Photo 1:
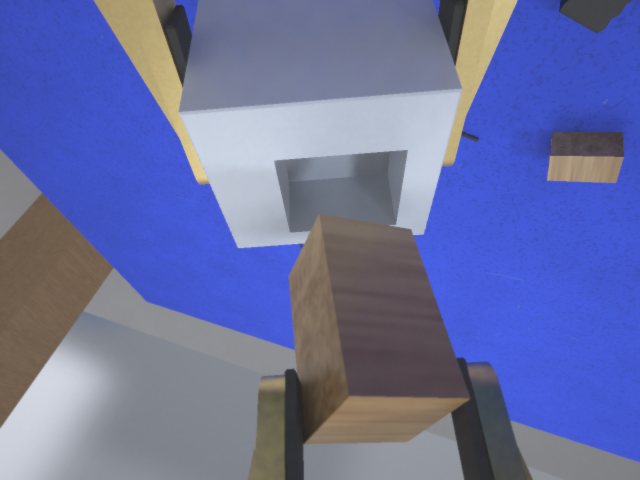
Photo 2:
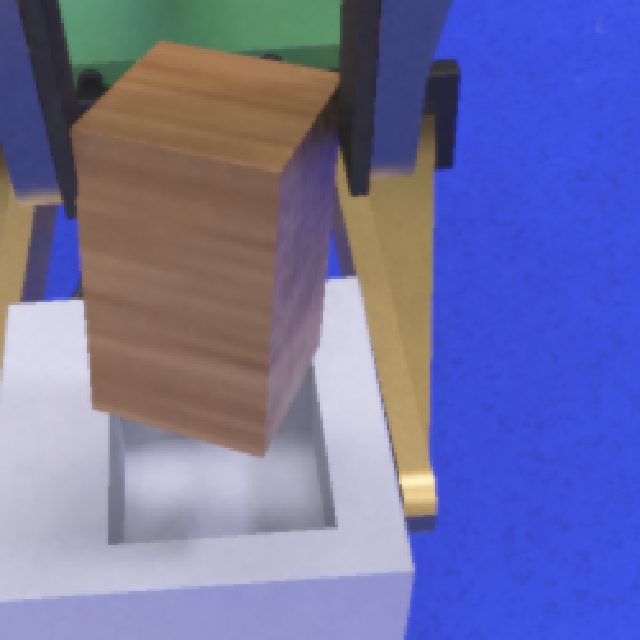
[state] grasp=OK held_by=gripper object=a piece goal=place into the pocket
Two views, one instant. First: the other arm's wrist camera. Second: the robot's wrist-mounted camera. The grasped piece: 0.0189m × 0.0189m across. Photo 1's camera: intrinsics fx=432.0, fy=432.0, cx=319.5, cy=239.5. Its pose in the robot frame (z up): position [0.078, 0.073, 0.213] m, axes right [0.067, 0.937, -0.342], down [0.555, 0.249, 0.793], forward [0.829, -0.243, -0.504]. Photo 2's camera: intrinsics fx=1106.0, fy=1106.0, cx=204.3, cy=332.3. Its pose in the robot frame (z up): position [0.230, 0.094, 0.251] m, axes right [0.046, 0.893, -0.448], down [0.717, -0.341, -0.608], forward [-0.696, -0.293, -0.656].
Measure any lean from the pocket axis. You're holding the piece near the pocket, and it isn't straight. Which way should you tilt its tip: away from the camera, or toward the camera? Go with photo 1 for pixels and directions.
toward
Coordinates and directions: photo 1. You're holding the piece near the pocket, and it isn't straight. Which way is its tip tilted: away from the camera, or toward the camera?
away
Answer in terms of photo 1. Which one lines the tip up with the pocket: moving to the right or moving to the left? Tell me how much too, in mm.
0 mm
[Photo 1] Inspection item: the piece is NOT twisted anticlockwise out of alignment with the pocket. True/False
True
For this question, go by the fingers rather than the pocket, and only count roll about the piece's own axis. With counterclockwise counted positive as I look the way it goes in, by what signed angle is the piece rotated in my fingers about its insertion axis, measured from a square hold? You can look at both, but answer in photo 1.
-24°
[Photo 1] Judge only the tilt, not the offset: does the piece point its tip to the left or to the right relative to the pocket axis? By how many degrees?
Left, 5 deg
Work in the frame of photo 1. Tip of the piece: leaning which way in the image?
Left
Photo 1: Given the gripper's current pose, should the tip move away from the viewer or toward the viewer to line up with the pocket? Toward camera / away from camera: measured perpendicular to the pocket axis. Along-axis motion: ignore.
Toward
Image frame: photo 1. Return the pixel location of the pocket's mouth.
[341, 196]
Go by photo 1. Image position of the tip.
[347, 253]
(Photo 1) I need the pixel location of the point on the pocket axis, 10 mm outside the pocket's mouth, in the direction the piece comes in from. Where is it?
[345, 235]
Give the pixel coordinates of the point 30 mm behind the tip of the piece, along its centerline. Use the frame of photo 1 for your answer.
[378, 403]
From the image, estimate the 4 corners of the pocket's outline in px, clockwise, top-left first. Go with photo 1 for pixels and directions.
[273, 160], [408, 149], [396, 224], [289, 232]
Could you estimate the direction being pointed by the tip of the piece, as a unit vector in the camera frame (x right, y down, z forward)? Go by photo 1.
[-0.12, -0.75, 0.65]
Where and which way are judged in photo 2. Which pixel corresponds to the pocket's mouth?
[216, 443]
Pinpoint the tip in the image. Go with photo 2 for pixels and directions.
[209, 376]
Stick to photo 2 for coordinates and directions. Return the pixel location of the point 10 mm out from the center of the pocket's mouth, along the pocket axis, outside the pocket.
[210, 389]
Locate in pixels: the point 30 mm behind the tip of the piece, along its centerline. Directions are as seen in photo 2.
[213, 128]
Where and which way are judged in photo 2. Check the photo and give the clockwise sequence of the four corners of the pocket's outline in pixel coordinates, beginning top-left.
[110, 369], [312, 353], [337, 528], [107, 545]
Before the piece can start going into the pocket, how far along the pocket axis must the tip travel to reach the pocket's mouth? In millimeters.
14 mm
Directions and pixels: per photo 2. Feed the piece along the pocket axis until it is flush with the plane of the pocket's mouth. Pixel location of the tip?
[217, 450]
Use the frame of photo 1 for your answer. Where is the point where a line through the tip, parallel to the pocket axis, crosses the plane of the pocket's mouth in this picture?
[342, 199]
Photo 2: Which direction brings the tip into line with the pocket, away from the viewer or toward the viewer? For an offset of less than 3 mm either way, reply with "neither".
neither
